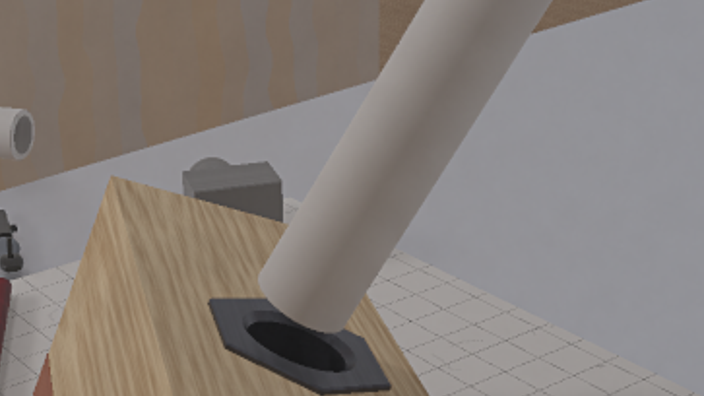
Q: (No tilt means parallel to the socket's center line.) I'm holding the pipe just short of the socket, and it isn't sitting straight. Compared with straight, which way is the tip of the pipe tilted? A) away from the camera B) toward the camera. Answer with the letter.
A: A
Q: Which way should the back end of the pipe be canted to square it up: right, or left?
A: It should be canted left.
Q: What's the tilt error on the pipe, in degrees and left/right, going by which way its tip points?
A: 9.6° left
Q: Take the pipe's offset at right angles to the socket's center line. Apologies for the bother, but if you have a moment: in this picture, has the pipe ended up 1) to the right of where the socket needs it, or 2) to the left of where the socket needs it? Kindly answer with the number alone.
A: 2
